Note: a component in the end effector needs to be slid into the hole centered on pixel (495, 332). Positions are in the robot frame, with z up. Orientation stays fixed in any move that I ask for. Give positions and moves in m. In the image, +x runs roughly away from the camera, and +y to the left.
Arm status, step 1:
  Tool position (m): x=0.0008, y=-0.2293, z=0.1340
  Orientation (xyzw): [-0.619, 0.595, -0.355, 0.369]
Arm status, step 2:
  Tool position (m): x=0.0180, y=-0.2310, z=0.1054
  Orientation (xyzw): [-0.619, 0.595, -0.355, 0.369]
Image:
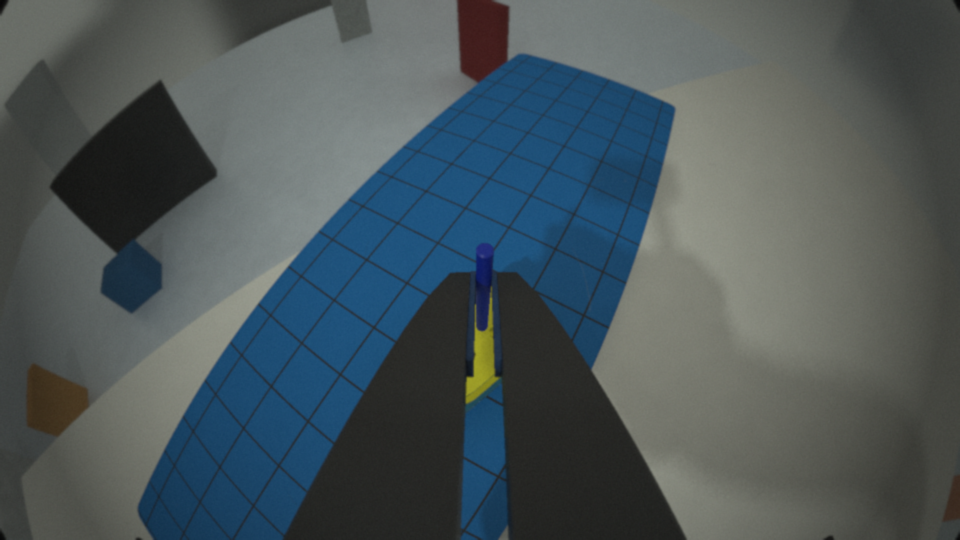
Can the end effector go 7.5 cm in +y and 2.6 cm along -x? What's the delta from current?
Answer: x=-0.0260, y=0.0750, z=0.0000

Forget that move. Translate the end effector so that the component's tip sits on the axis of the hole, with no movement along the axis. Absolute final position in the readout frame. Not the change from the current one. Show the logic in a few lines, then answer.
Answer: Now at x=0.0180, y=-0.2310, z=0.1054
Move by x=0.0092, y=-0.0066, z=0.0000
x: 0.0180 + 0.0092 = 0.0272
y: -0.2310 - 0.0066 = -0.2376
z: 0.1054 + 0.0000 = 0.1054
=> x=0.0272, y=-0.2376, z=0.1054
